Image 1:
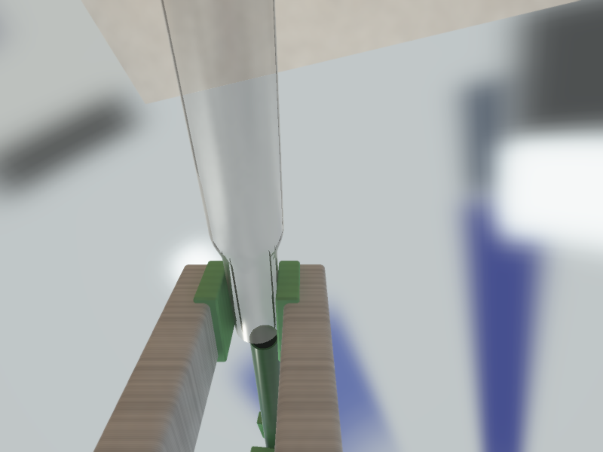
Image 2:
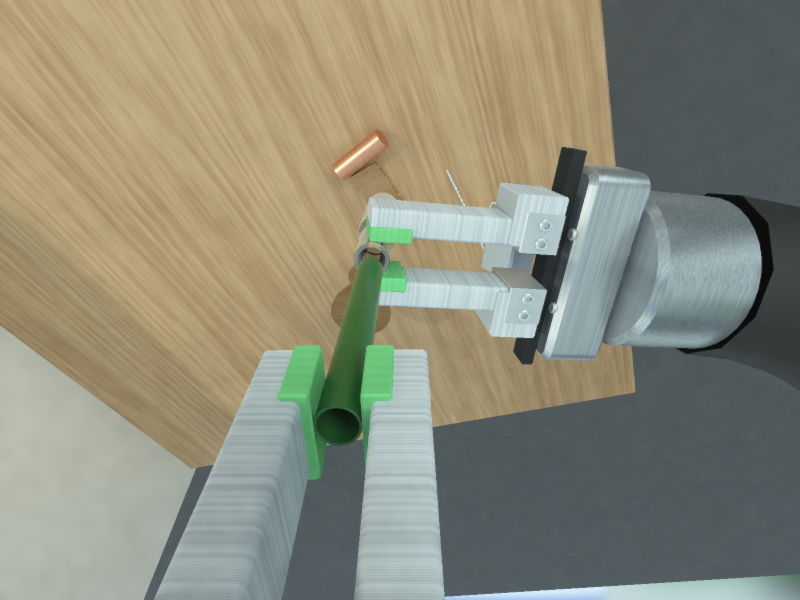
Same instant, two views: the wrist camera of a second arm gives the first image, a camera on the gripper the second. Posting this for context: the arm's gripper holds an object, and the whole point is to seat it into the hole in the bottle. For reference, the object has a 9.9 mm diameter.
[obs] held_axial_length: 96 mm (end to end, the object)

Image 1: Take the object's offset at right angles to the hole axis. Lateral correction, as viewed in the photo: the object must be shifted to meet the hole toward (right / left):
Left
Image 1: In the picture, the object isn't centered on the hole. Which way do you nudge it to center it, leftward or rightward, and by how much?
Leftward, 1.4 mm
